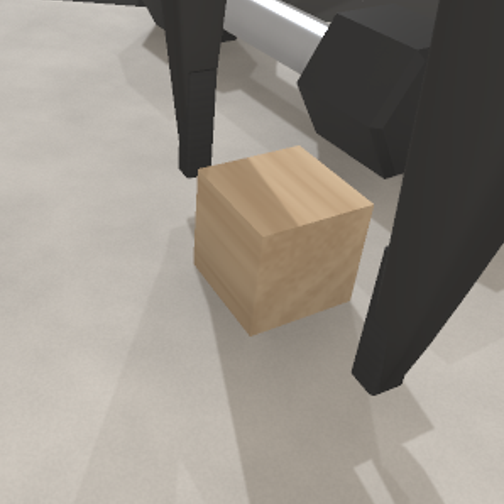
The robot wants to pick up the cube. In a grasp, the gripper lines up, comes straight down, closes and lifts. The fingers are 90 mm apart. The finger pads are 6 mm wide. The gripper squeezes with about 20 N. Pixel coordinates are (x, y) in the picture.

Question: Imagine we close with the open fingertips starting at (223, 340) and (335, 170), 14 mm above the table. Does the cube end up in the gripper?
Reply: Yes.
